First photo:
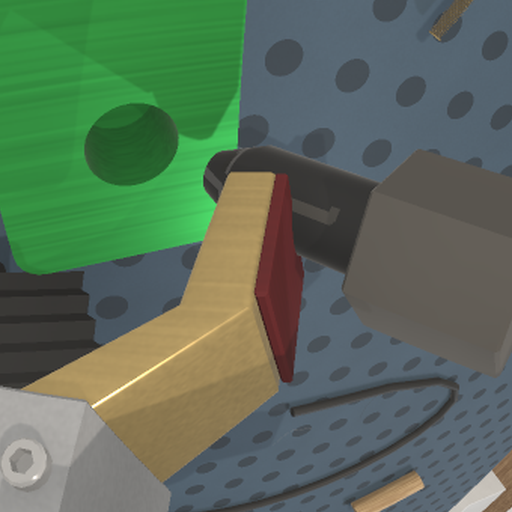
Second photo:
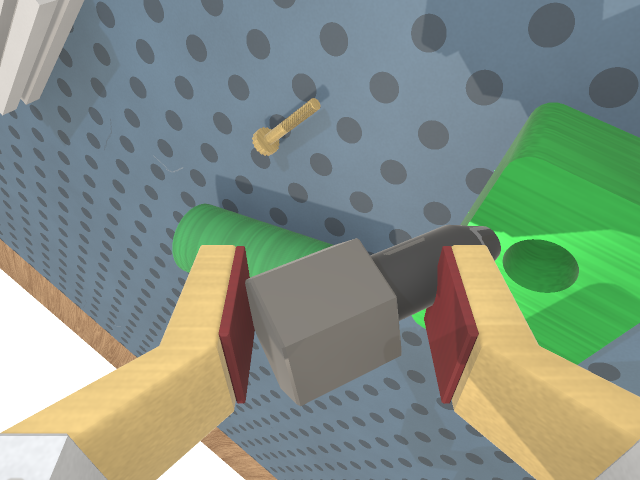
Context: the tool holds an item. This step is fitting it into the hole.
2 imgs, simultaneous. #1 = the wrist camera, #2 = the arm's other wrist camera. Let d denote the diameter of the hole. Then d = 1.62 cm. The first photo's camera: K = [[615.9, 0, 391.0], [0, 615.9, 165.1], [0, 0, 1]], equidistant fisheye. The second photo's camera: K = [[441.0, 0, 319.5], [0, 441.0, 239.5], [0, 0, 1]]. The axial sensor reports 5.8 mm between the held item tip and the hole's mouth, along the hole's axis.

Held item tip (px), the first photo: [218, 173]
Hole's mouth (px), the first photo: [132, 146]
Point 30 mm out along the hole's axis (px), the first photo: [178, 275]
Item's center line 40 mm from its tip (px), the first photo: [440, 256]
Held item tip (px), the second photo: [487, 242]
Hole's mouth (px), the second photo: [539, 266]
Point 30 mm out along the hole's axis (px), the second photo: [509, 367]
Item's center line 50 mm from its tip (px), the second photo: [284, 331]
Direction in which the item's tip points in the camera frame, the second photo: [0.89, -0.34, 0.32]
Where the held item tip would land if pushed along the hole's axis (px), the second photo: [494, 227]
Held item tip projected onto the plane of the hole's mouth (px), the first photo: [208, 153]
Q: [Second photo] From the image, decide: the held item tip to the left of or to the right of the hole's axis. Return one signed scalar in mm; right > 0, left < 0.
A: -11.9
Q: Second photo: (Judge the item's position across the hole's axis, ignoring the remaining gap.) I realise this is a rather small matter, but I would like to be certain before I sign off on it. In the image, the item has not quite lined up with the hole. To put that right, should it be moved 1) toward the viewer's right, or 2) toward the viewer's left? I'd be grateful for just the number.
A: 1
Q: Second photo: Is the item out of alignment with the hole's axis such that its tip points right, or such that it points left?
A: Right
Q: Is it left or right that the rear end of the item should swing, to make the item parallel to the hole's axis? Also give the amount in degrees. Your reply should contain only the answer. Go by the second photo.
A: Right, 33 degrees
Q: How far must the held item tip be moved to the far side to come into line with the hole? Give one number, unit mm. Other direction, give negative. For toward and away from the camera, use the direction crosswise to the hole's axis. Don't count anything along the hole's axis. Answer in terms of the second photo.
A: +7.4
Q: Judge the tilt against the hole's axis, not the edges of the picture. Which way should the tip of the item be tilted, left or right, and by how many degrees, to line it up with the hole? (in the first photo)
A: Right, 33 degrees
